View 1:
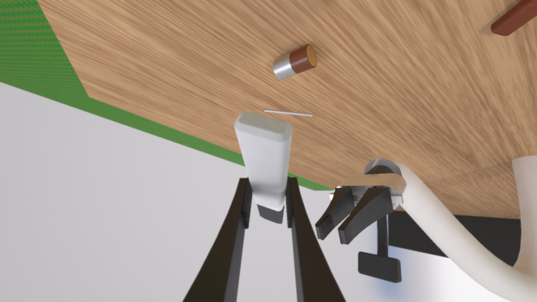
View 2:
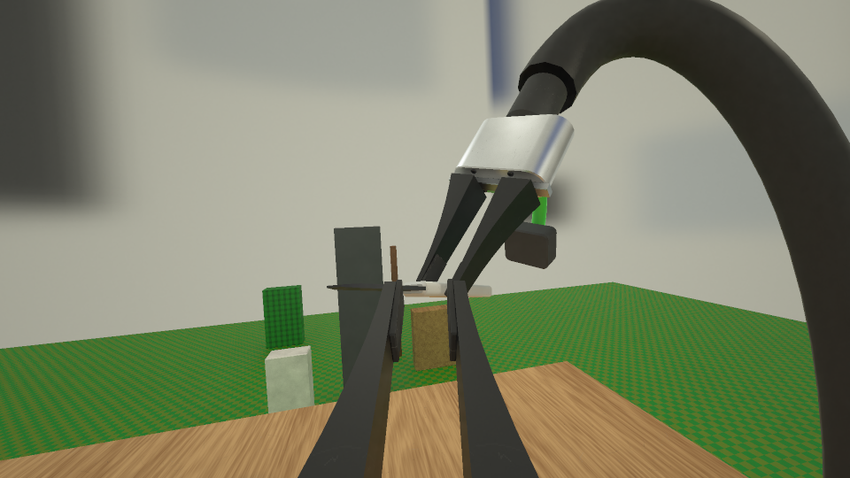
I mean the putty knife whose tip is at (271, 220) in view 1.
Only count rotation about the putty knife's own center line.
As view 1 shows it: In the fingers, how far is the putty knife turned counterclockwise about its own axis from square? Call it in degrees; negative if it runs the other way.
-20.0
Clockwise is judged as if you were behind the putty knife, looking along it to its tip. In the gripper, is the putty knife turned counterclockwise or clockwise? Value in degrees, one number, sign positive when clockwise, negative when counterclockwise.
20.0
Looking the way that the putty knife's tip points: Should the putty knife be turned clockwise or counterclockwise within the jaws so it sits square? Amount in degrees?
counterclockwise, 20.0 degrees
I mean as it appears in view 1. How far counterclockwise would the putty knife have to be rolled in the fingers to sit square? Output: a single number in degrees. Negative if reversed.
20.0
